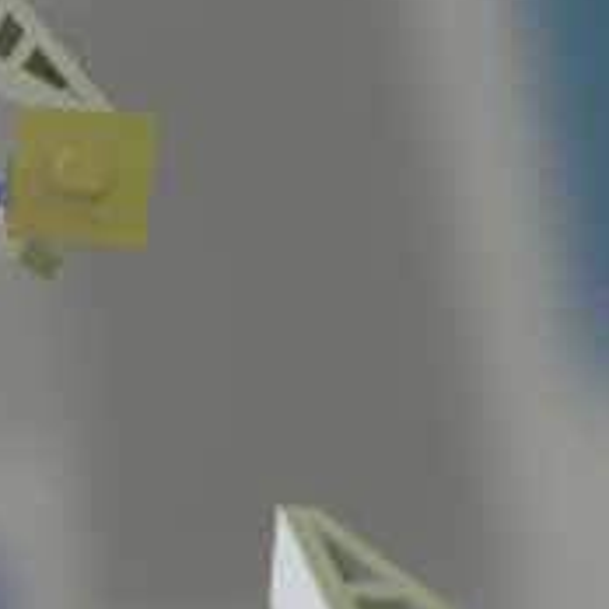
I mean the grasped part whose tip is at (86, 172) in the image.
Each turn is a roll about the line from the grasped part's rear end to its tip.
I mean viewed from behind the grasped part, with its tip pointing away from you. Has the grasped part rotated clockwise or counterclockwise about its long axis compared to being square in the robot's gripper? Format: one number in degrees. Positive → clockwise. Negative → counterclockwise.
29
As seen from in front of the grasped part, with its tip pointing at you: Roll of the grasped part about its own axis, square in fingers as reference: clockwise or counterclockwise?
Counterclockwise
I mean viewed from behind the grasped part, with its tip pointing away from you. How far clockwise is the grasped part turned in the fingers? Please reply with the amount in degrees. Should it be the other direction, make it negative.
29
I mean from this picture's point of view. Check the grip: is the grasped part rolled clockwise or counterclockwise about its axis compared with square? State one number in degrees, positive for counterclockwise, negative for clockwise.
29
